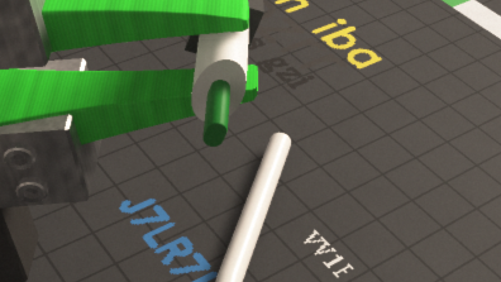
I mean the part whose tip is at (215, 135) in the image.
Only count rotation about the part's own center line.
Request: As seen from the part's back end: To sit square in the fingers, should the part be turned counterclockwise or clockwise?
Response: Clockwise
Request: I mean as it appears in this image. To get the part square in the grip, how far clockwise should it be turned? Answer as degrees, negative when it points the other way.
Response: -25
